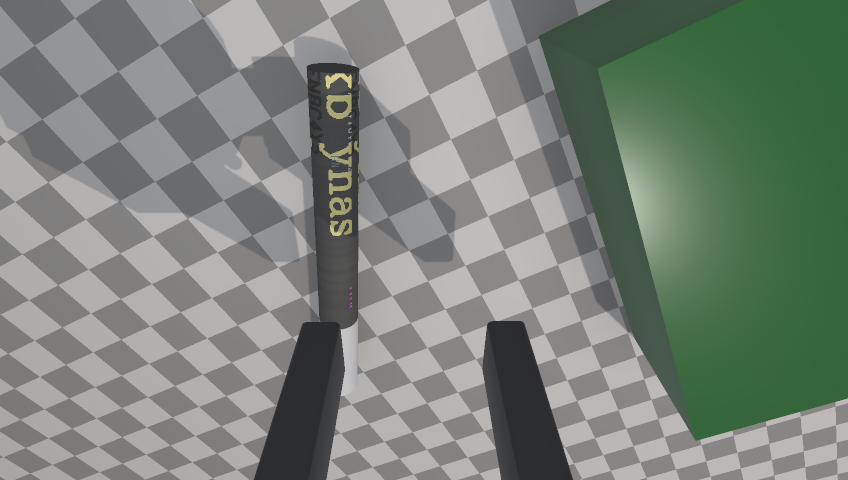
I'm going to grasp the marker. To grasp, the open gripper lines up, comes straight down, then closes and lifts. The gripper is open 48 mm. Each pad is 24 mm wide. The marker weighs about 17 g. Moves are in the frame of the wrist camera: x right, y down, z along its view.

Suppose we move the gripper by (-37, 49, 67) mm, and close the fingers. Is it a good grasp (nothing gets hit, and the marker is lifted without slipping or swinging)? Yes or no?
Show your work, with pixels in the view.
Open fingertips: (292, 413) and (390, 412)
Their height above the table: 9 mm
Way in: clear.
Between the pads: nothing. They close 9 mm to the side of it.
Answer: No
